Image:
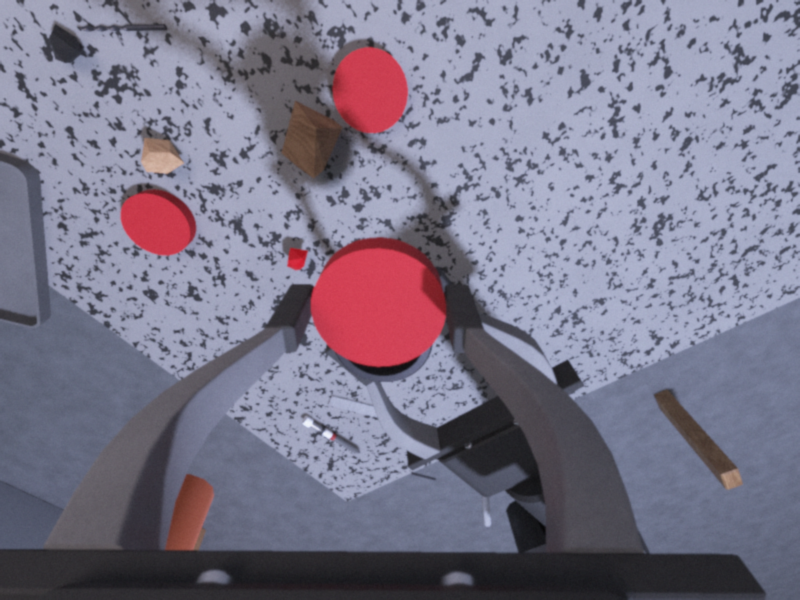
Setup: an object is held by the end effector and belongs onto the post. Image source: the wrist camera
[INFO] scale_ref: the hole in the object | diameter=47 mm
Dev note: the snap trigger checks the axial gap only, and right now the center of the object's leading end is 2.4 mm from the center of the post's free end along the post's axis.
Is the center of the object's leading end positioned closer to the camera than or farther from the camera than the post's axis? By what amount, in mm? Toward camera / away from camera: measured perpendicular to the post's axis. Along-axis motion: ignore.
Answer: 22 mm closer

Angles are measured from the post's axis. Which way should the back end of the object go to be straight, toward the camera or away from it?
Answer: Toward the camera, by 4.1°.

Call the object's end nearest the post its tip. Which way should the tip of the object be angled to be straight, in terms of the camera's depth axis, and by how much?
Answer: Away from the camera, 4.1°

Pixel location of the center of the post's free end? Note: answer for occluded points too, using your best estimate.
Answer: [381, 340]

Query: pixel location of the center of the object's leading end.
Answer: [380, 296]

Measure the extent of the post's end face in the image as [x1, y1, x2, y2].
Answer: [333, 295, 431, 381]

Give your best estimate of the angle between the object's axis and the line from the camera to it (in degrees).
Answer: 27.7

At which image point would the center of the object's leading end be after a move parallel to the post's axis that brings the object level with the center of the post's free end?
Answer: [380, 294]

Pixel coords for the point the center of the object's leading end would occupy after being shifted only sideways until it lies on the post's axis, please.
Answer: [381, 343]

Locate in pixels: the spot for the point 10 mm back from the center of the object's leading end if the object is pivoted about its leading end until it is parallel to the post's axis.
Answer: [378, 306]
